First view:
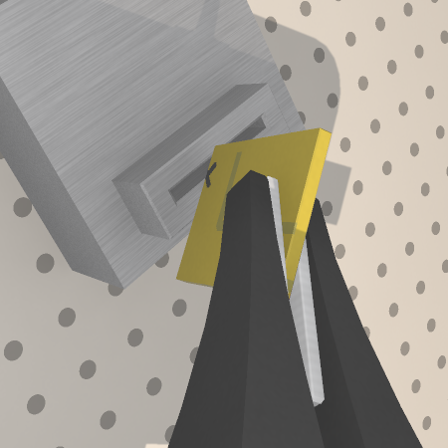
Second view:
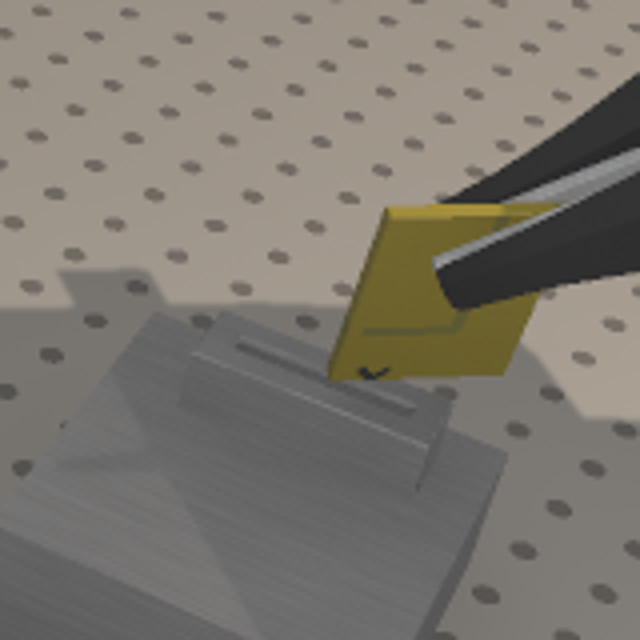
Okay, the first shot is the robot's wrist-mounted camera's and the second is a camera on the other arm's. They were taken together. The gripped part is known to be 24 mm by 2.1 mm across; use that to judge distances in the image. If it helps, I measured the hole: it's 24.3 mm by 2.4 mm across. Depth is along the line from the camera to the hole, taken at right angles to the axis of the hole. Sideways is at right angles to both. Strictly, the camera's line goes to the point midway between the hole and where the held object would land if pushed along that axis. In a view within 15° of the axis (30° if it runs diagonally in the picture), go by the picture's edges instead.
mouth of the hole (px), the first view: (222, 158)
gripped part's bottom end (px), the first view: (200, 212)
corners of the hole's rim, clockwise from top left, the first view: (172, 191), (263, 116), (268, 127), (178, 202)
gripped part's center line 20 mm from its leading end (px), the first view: (260, 212)
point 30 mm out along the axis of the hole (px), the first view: (345, 167)
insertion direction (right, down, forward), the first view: [-0.57, 0.00, 0.82]
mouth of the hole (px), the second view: (322, 375)
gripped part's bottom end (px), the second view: (414, 373)
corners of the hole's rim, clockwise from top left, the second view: (241, 337), (411, 405), (406, 414), (235, 346)
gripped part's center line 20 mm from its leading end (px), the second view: (455, 273)
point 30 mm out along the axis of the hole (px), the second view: (375, 192)
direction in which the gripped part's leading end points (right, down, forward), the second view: [-0.07, 0.67, 0.74]
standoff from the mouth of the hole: 3.0 mm
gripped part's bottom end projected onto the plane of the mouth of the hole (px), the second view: (408, 390)
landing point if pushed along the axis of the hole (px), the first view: (190, 211)

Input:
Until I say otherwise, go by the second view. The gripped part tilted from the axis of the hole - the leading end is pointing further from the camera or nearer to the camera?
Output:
further

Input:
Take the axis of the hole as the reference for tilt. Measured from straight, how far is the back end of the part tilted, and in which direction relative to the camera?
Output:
11°, toward the camera

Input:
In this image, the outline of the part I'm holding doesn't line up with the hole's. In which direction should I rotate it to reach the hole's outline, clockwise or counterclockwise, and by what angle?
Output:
Clockwise, 36°.

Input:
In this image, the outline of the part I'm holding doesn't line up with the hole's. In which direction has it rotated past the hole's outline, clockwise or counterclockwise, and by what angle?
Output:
Counterclockwise, 36°.

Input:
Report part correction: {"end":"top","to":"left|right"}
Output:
{"end":"top","to":"left"}

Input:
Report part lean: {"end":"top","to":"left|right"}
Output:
{"end":"top","to":"right"}
